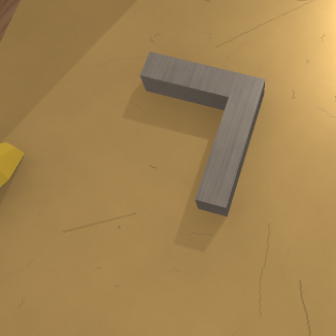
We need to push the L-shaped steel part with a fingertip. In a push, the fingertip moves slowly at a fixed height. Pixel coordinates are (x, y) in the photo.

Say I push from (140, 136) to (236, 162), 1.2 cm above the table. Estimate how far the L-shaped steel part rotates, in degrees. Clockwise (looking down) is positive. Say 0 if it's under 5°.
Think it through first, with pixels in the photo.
In the photo, it goes mostly right.
The center of mass is at (214, 117).
The push's line passes below the center of mass.
Pushing right, below the center of mass, turns it counterclockwise.
Answer: -21
